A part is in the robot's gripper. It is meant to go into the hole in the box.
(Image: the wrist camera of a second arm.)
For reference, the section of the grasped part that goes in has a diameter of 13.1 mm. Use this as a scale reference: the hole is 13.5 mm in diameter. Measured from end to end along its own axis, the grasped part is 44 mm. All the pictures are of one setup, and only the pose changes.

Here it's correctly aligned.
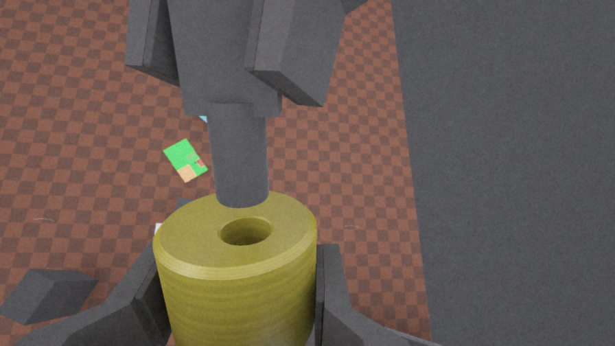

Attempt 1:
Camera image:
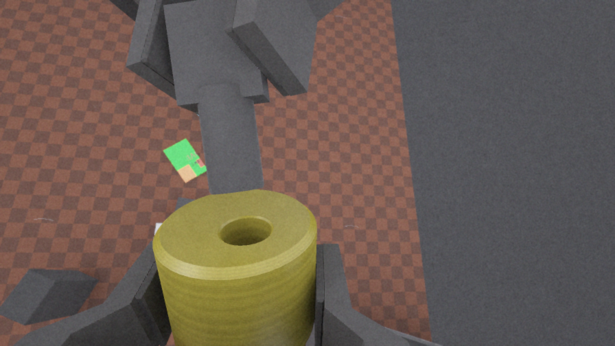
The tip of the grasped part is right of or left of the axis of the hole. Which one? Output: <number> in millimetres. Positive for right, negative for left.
-1.3
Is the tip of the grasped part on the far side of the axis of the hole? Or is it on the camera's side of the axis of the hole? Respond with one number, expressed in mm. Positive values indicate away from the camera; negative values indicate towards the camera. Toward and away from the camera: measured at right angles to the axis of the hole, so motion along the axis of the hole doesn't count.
-1.7
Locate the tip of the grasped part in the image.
x=237, y=190
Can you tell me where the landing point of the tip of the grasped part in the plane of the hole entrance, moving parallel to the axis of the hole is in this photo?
x=241, y=233

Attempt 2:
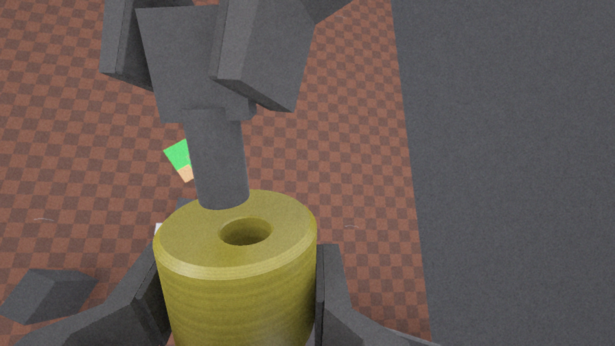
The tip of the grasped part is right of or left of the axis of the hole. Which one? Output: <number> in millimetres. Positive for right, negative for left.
-4.6
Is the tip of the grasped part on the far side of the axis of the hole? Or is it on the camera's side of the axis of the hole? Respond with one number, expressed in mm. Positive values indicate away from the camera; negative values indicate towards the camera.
3.3
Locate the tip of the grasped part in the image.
x=225, y=198
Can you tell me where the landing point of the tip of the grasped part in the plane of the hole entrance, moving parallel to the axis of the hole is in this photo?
x=227, y=225

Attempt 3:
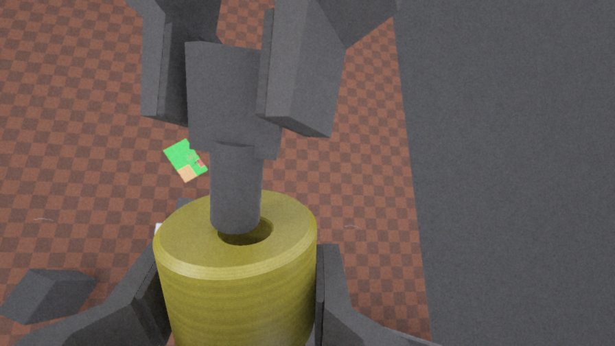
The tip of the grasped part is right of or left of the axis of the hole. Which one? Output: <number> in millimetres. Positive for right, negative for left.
-2.6
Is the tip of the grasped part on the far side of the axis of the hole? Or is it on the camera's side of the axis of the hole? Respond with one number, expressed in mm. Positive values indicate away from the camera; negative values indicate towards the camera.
3.6
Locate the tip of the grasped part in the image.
x=235, y=220
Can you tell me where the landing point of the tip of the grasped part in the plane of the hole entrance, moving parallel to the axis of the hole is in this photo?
x=235, y=223

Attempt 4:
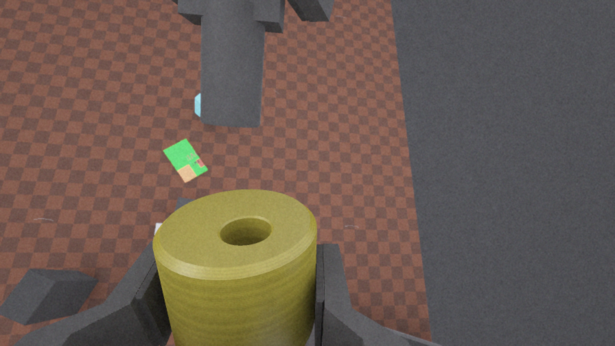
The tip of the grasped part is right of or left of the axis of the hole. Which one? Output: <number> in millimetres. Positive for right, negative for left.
-1.4
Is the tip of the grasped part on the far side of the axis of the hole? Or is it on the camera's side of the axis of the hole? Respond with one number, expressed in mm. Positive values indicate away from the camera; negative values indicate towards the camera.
-0.7
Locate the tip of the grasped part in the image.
x=230, y=124
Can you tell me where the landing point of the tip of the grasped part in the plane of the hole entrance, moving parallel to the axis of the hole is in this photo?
x=240, y=231

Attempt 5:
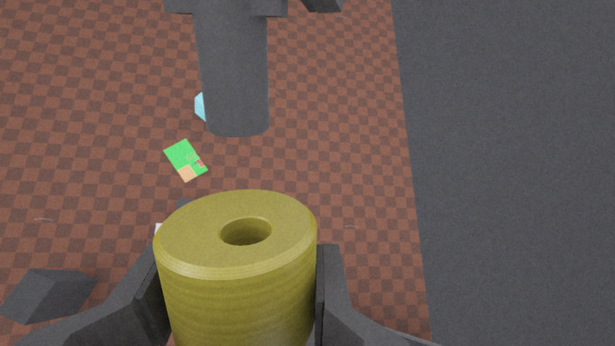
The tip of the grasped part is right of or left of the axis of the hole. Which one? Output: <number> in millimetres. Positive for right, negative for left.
0.3
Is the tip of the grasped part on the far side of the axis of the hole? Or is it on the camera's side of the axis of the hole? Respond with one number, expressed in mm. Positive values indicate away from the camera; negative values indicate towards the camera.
-5.6
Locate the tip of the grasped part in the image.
x=239, y=128
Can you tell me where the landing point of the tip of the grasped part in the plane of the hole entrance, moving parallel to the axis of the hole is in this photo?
x=248, y=241

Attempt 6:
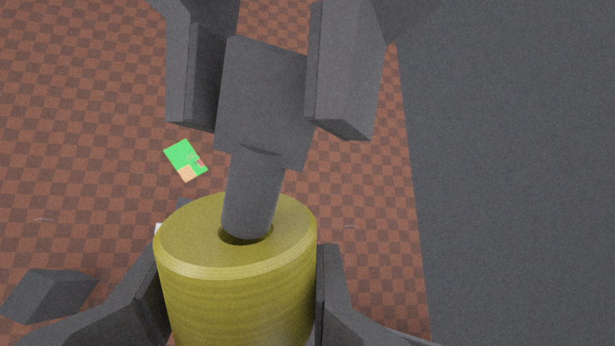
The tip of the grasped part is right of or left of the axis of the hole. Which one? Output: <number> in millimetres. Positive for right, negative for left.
0.1
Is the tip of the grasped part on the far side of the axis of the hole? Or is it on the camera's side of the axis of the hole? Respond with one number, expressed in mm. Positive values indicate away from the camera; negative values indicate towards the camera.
0.1
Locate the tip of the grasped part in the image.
x=245, y=222
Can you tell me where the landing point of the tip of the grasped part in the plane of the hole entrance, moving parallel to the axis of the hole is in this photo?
x=246, y=228
